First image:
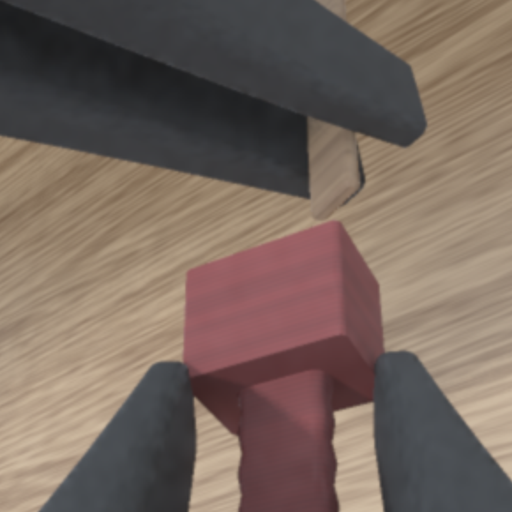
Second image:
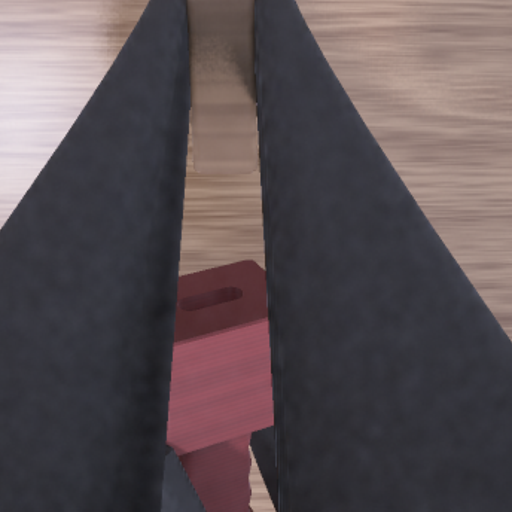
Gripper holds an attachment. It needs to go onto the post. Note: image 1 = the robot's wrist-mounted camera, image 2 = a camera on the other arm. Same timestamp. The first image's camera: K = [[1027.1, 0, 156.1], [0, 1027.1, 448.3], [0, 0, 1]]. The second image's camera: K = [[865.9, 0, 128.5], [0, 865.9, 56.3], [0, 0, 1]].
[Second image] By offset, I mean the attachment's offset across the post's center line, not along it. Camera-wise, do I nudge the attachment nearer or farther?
farther
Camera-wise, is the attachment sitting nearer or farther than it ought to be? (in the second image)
nearer
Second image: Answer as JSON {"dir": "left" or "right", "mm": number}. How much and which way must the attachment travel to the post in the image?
{"dir": "right", "mm": 2.4}
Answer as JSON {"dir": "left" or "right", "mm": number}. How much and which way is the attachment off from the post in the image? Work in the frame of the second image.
{"dir": "left", "mm": 2.4}
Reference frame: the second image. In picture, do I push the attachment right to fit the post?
Yes
